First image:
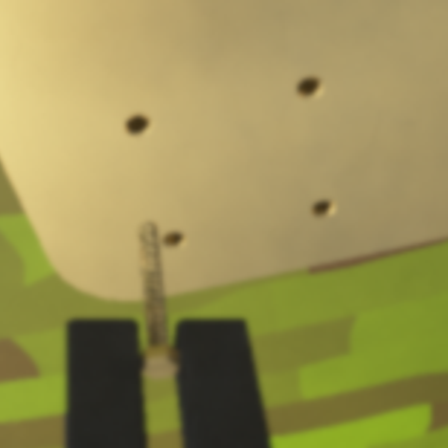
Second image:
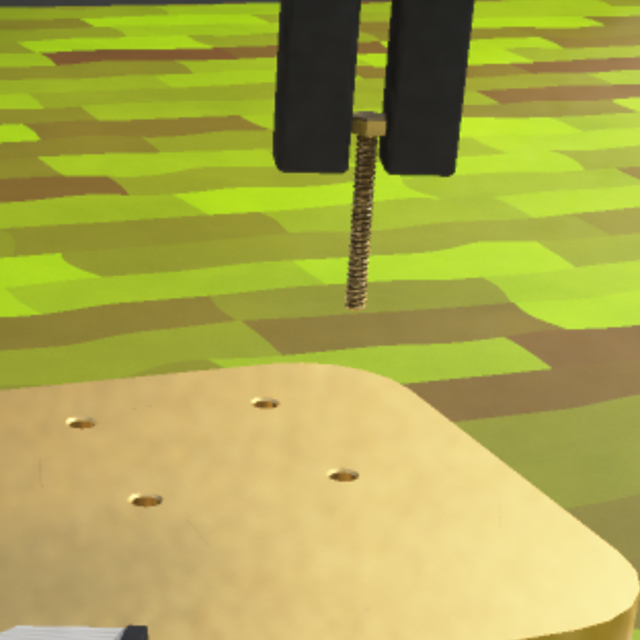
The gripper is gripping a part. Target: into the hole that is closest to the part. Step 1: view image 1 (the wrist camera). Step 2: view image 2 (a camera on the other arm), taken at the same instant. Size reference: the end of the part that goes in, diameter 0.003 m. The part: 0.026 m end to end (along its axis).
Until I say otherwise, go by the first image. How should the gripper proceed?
It's lined up and straight, so guide it straight in.
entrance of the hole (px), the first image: (138, 125)
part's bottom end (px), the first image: (147, 227)
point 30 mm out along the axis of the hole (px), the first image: (151, 251)
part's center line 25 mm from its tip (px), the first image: (160, 364)
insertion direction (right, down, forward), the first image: [0.00, -0.72, 0.69]
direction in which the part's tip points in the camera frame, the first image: [0.00, -0.72, 0.70]
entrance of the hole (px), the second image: (342, 474)
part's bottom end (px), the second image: (355, 307)
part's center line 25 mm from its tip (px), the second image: (368, 121)
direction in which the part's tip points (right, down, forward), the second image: [-0.06, 0.85, 0.52]
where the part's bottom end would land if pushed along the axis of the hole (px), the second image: (343, 474)
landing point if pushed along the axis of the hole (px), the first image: (137, 127)
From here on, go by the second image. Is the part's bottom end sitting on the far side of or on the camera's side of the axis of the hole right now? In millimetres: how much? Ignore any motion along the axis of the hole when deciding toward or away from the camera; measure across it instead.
0 mm
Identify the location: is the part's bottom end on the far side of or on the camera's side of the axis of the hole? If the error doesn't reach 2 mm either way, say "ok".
ok
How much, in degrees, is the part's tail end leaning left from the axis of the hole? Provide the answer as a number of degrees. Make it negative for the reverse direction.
0
